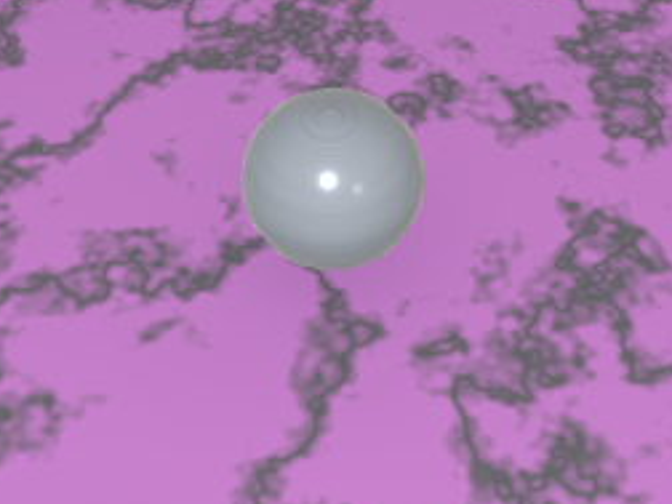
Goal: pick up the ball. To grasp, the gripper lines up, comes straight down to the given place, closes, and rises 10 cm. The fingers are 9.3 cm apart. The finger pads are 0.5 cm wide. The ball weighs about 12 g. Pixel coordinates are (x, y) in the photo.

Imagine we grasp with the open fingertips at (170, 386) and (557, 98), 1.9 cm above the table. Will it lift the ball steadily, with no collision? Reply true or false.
false
